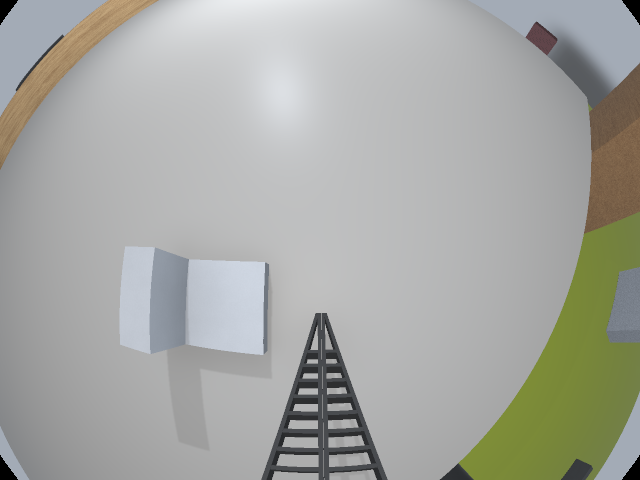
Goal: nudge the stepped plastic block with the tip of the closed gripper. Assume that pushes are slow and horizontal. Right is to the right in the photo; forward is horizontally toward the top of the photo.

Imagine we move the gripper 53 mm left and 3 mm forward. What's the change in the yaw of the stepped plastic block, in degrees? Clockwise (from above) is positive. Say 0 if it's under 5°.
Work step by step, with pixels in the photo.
The push goes from (321, 316) to (238, 308).
In the photo, it goes mostly left.
The center of mass is at (181, 302). Projected to the push's height, it's at (189, 302).
The push's line passes through the center of mass.
Pushing left, through the center of mass, slides it with almost no turn.
Answer: 0

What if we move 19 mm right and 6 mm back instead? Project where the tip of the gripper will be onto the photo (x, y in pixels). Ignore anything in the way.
(352, 324)

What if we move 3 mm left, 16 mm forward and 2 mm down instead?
(316, 290)

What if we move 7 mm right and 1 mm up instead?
(333, 316)
